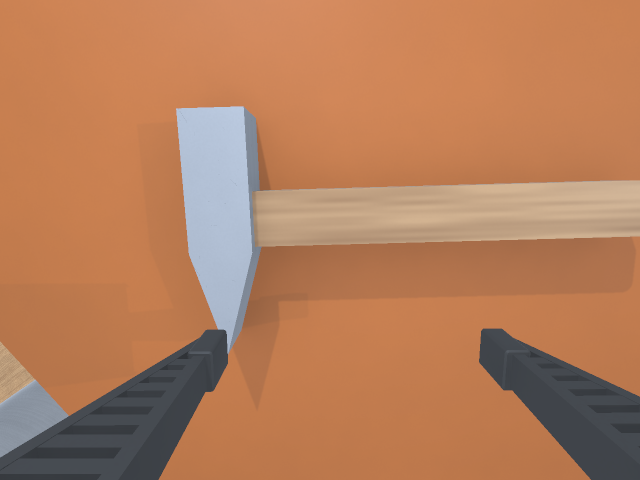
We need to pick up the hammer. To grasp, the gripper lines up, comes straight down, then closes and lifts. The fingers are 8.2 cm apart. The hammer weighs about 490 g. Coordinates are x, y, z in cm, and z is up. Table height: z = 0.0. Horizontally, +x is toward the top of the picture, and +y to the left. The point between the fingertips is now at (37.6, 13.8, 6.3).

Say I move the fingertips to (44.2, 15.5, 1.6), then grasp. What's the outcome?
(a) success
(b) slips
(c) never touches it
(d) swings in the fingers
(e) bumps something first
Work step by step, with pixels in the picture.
Open fingertips: (210, 151) and (402, 149)
Their height above the table: 1.6 cm
Way in: a finger hits the hammer at (186, 163).
Answer: e
